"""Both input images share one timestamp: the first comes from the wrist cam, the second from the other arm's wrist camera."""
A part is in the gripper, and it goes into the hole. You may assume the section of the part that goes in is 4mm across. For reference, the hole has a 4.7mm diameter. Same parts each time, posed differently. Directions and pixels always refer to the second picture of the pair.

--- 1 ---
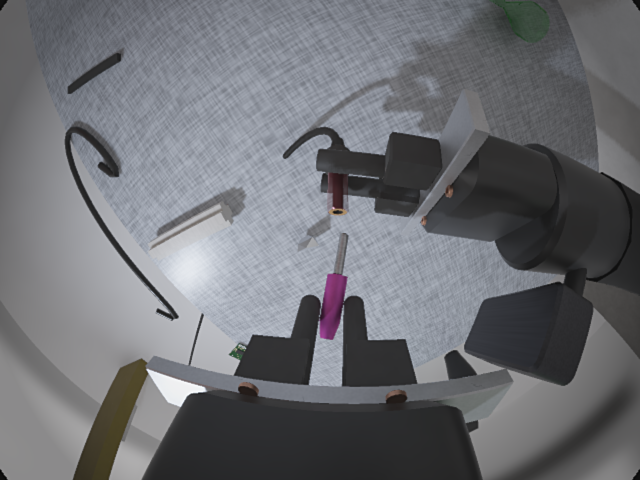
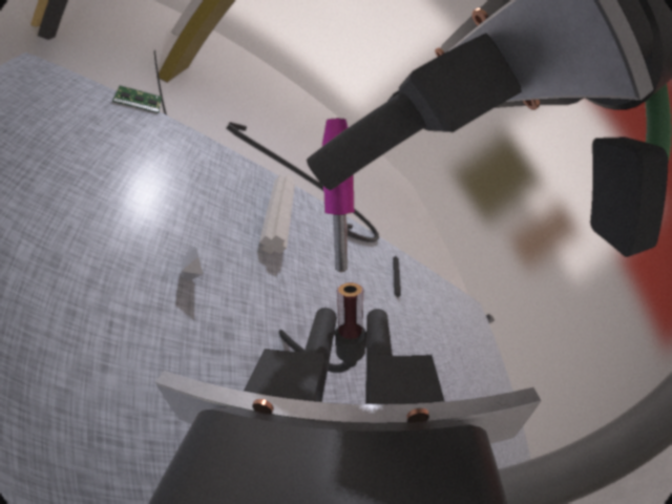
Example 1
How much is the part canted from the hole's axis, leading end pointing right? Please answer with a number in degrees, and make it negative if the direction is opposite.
0

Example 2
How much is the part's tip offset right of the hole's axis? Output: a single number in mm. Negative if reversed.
-2.7
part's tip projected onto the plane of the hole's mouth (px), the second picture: (342, 294)

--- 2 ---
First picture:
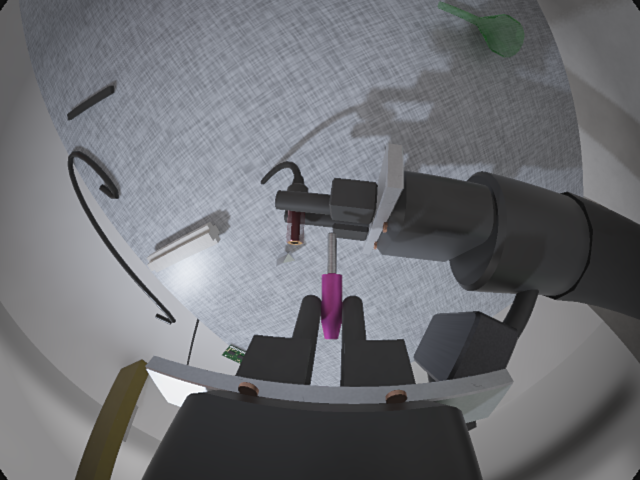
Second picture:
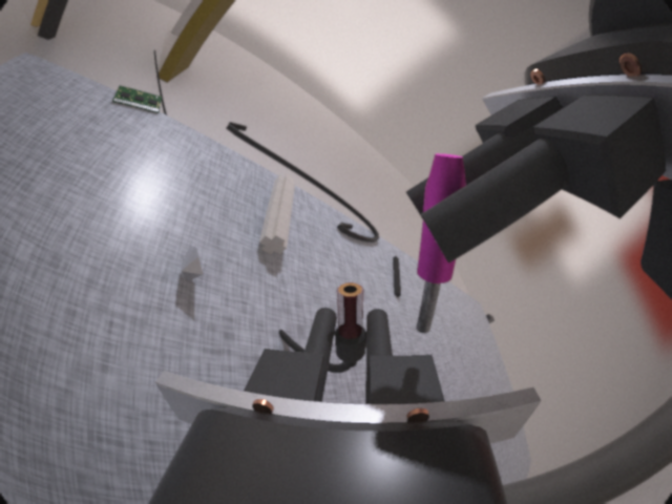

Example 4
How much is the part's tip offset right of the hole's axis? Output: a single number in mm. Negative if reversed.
22.7
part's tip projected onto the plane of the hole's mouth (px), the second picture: (422, 332)

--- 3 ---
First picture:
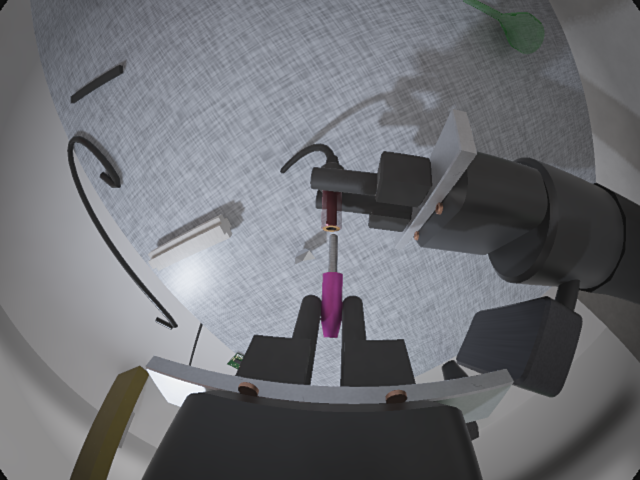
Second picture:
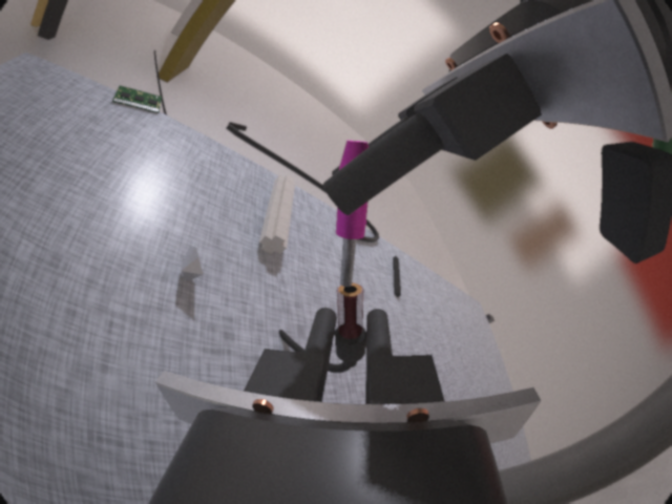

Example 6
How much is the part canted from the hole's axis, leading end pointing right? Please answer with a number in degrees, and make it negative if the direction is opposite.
-5

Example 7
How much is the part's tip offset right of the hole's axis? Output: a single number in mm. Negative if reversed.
-1.4
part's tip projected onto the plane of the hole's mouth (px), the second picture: (346, 291)

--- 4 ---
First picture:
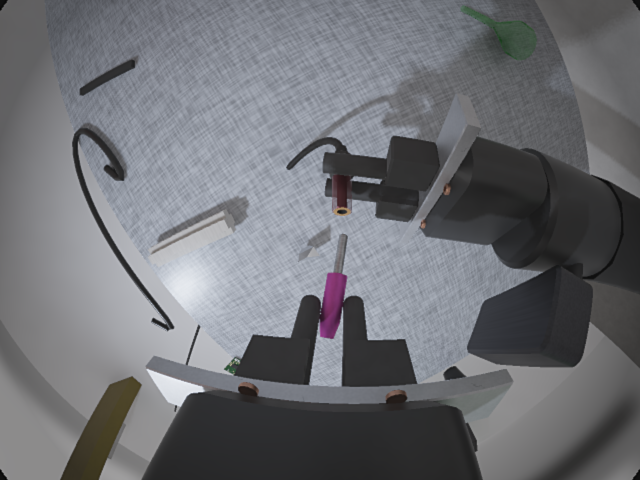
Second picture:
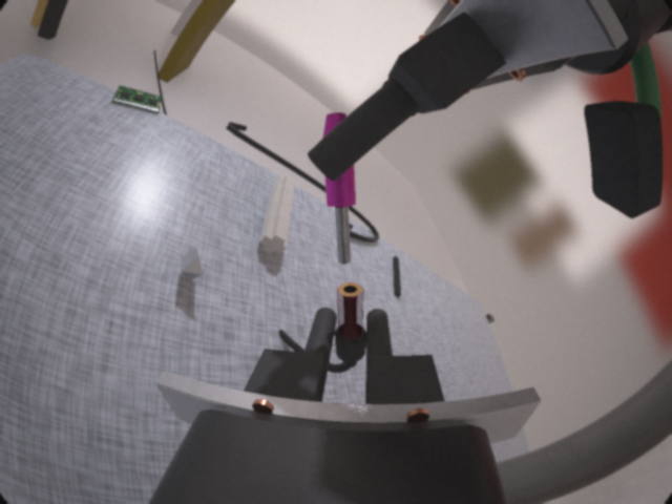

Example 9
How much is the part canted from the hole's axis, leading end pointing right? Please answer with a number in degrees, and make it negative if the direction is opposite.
1

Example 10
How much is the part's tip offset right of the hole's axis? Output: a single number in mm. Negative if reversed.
-1.7
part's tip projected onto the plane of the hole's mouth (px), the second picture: (345, 290)

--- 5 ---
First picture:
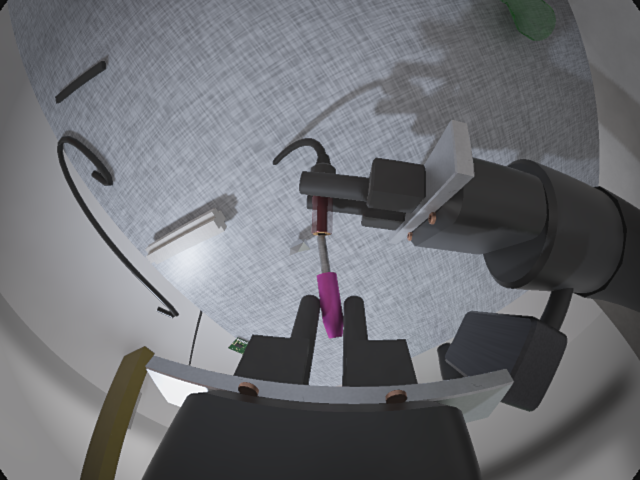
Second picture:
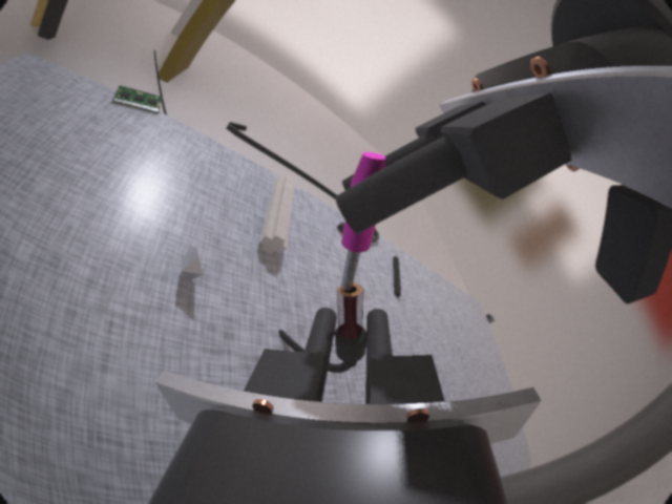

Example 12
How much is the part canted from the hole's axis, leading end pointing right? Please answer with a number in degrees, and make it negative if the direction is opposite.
-10

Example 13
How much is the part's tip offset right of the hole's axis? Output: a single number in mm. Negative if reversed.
-1.2
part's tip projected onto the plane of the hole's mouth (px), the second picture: (346, 288)
